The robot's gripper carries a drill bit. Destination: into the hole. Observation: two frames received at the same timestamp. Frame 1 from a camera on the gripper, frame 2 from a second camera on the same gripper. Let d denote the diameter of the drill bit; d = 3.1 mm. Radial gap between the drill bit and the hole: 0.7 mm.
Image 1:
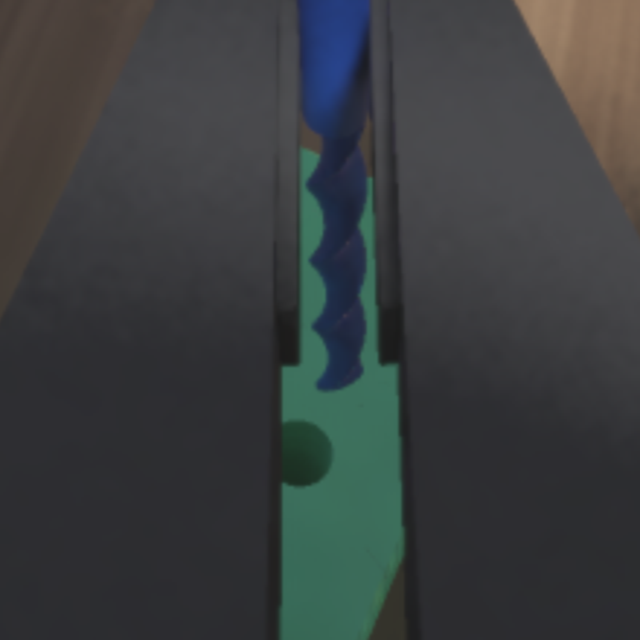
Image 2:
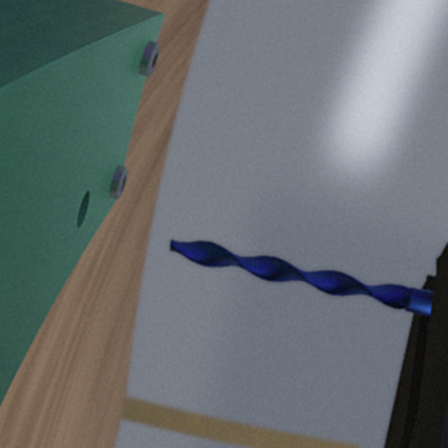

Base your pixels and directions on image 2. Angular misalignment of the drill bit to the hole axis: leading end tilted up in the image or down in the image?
Down

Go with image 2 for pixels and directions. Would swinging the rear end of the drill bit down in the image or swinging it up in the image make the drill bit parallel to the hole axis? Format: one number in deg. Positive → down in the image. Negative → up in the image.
+2

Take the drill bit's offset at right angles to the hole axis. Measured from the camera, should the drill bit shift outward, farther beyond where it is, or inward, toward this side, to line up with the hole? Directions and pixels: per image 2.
Inward

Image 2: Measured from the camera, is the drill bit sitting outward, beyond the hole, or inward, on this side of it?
Outward

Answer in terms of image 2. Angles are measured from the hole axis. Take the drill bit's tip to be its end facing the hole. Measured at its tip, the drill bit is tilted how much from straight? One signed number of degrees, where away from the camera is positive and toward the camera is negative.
+7°

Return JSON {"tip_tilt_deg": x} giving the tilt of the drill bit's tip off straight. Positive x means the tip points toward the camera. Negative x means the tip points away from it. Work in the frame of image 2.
{"tip_tilt_deg": -7}

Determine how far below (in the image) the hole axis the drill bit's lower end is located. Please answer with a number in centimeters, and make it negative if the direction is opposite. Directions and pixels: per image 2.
+0.1

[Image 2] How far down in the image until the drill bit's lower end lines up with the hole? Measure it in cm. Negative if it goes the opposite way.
-0.1
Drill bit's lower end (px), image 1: [339, 377]
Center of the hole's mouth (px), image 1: [298, 453]
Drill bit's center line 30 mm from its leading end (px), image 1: [335, 97]
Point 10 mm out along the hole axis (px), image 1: [315, 380]
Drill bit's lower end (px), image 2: [171, 245]
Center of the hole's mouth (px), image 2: [83, 209]
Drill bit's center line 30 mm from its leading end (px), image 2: [416, 300]
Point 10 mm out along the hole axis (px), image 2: [162, 232]
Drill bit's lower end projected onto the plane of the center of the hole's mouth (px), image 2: [82, 219]
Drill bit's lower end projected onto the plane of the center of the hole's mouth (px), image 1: [319, 460]

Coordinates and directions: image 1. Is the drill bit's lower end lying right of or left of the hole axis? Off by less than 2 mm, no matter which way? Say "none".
none

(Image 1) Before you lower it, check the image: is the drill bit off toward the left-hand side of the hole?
No
